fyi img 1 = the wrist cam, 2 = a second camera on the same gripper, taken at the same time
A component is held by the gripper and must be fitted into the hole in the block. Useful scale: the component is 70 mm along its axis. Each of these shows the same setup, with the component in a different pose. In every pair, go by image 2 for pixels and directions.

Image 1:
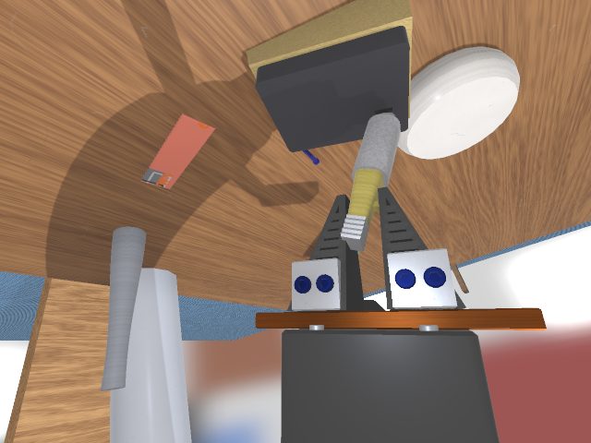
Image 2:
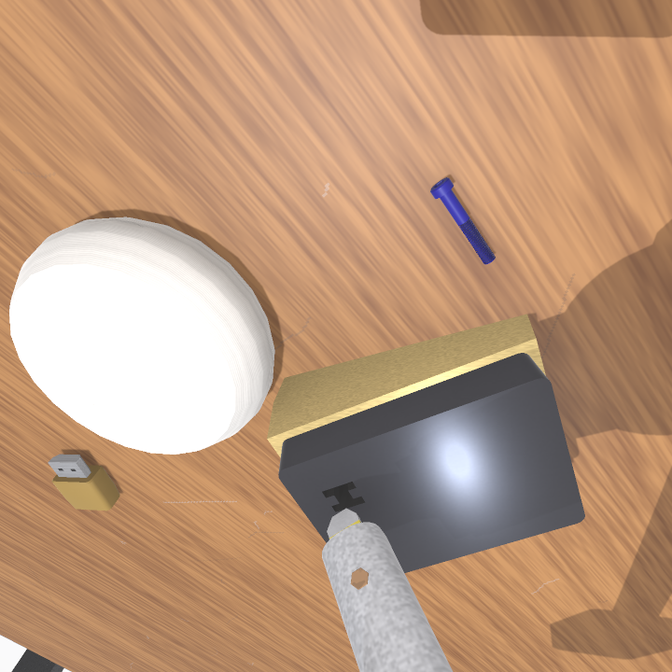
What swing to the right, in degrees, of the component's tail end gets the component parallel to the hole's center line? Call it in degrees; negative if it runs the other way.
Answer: -18
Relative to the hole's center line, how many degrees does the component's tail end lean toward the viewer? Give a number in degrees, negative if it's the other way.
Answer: -2
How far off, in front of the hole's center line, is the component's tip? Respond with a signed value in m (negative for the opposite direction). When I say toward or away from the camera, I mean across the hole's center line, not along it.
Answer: -0.0029
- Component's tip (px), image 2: [342, 516]
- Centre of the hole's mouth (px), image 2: [343, 497]

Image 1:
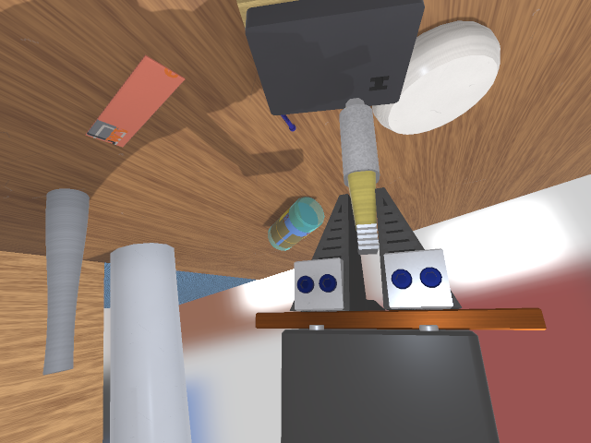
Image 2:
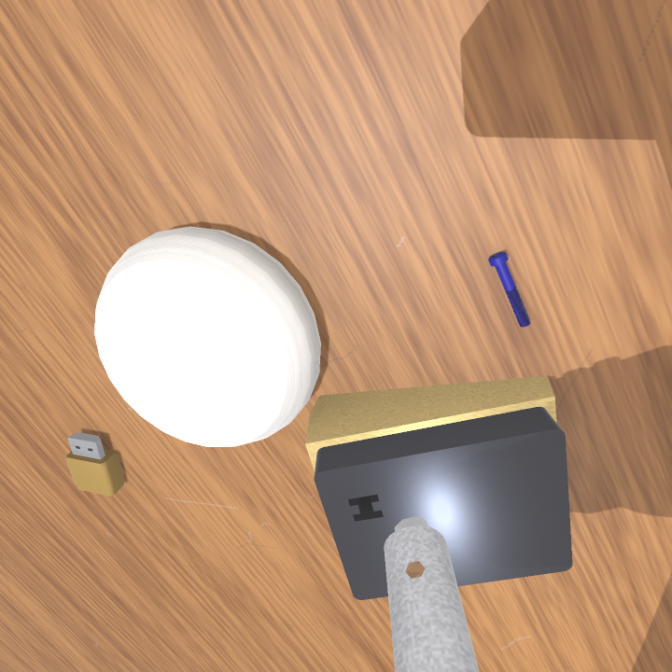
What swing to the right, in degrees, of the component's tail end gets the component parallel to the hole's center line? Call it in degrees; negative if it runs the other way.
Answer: 0
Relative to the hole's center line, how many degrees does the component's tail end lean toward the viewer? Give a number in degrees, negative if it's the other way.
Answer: 0
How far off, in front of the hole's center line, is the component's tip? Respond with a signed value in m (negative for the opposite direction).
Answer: 0.0018
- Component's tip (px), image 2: [411, 523]
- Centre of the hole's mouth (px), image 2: [365, 508]

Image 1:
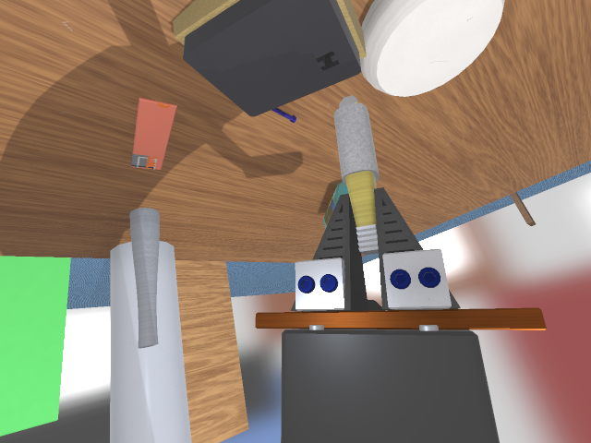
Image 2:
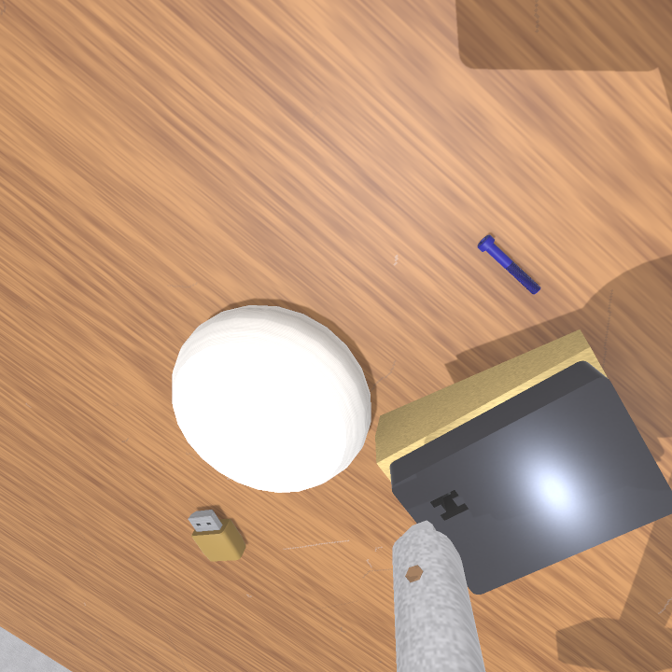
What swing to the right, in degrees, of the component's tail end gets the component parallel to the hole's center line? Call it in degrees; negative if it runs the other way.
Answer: 2
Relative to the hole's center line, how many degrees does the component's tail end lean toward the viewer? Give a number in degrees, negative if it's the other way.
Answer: 0
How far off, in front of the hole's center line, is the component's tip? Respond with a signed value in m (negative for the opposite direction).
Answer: 0.0080
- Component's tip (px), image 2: [423, 528]
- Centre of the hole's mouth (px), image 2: [449, 505]

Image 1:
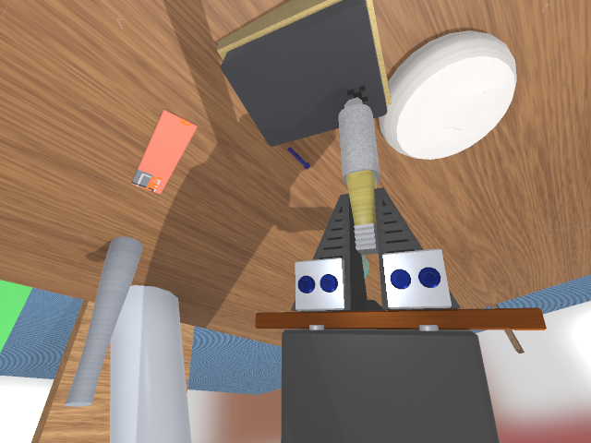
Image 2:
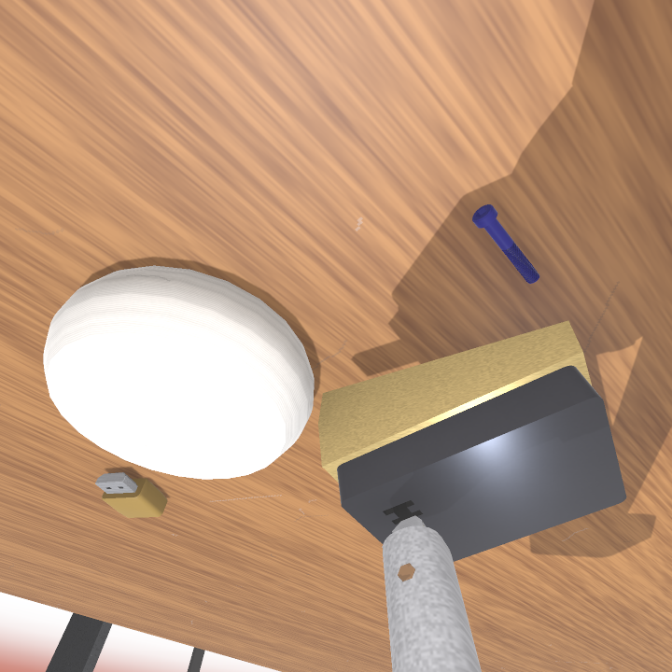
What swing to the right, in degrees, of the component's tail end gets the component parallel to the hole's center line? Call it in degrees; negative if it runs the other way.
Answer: 4
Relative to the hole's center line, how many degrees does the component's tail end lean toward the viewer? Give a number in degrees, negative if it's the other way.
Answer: 16
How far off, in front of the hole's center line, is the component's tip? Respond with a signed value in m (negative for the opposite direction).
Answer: 0.0004
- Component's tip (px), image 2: [411, 523]
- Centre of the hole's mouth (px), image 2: [402, 512]
